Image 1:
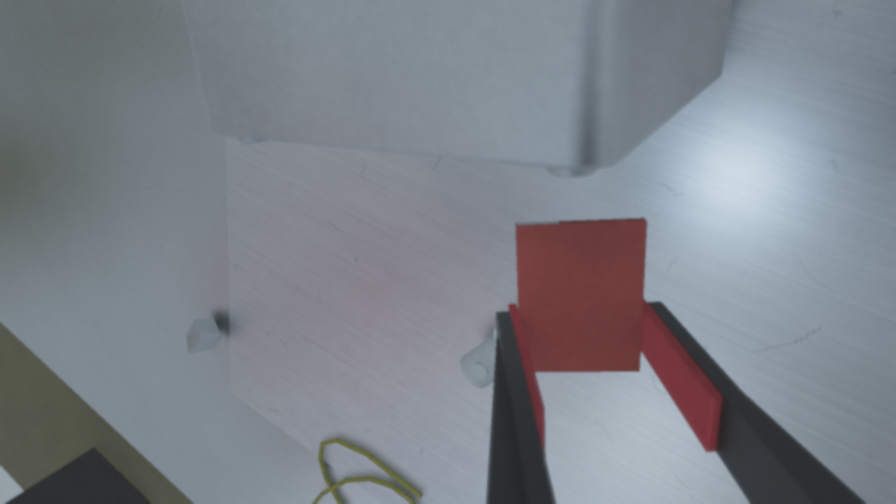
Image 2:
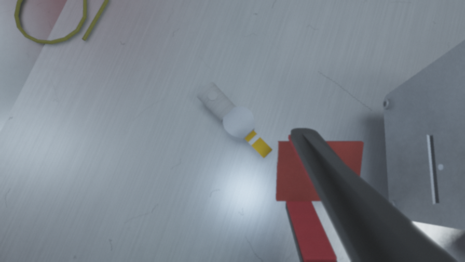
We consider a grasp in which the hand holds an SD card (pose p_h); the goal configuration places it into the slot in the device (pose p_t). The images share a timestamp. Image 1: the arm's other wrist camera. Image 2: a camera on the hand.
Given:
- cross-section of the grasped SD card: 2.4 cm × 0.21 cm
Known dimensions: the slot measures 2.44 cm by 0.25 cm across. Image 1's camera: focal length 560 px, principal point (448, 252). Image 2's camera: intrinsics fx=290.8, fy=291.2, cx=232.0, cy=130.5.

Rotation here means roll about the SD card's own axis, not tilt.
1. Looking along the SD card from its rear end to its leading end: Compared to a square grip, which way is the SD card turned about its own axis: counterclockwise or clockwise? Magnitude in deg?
6° counterclockwise
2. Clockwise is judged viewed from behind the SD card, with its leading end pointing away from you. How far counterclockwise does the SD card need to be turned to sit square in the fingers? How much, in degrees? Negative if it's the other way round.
-6
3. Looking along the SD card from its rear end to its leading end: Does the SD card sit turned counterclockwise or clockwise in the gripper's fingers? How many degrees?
6° counterclockwise
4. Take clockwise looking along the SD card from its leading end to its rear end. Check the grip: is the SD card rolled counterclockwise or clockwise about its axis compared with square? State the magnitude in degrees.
6° clockwise
